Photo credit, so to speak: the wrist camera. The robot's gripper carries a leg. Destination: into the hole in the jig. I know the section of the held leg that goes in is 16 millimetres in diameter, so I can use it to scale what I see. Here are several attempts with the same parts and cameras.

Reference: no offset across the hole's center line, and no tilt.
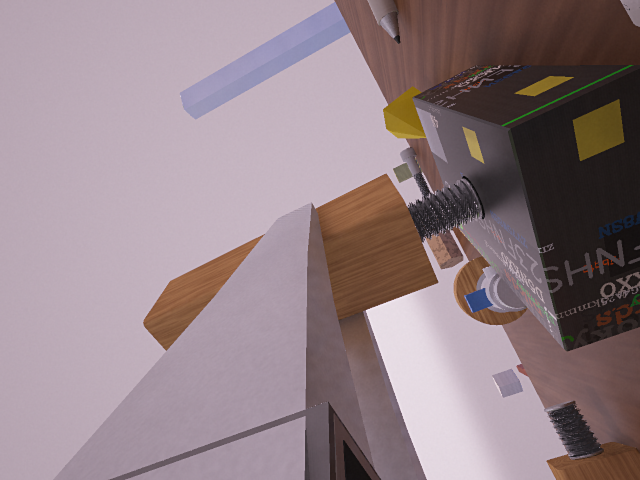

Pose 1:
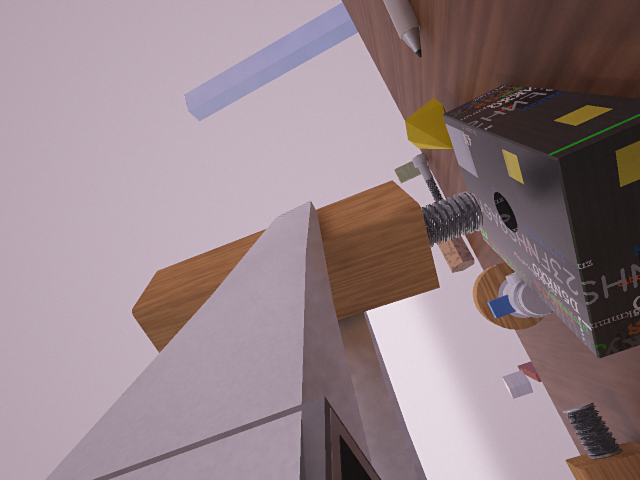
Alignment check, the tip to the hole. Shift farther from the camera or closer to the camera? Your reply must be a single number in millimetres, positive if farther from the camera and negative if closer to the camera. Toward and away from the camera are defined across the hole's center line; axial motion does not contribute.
2

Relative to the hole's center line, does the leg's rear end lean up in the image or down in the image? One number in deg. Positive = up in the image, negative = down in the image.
4

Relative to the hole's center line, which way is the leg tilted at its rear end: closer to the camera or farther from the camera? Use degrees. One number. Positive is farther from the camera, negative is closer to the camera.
-9

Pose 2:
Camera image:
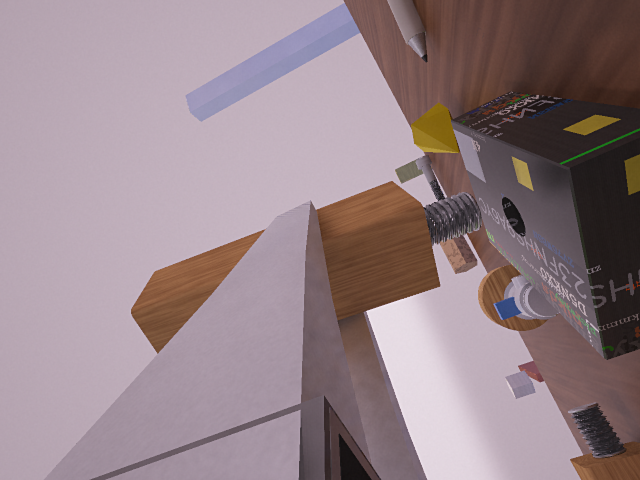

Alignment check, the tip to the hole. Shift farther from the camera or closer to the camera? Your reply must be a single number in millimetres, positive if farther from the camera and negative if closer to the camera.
4

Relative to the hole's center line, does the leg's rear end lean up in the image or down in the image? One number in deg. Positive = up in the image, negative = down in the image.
3

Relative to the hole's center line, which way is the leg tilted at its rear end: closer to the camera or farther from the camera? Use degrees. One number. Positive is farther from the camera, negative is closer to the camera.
-11

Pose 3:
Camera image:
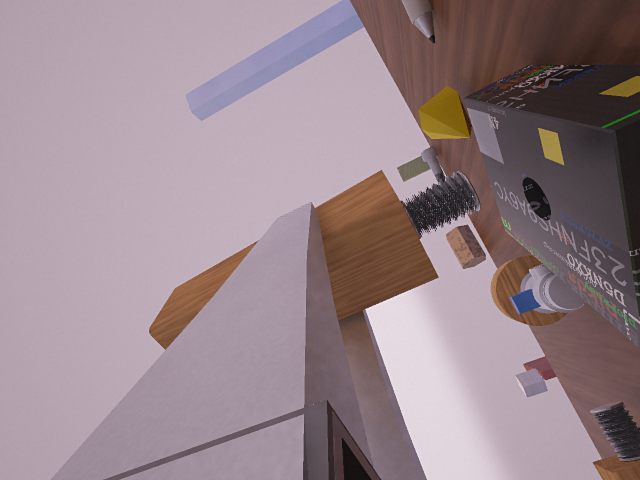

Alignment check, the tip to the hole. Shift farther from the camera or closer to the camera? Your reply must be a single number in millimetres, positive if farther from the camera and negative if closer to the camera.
5

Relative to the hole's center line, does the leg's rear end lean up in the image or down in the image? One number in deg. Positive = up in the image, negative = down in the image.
-2

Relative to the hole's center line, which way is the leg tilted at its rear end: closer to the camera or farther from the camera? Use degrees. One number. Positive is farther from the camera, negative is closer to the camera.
2

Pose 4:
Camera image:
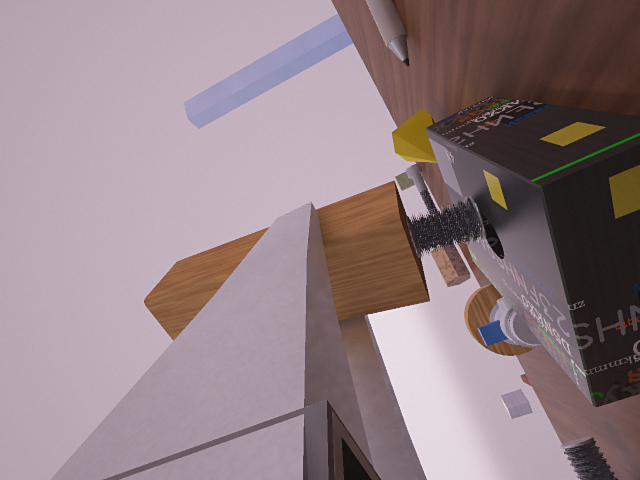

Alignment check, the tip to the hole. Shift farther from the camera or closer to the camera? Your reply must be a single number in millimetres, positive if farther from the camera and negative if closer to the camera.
3

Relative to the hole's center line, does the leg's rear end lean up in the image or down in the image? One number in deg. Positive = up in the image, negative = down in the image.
7

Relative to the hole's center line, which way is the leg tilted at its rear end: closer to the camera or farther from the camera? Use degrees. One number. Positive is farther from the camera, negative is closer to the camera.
6
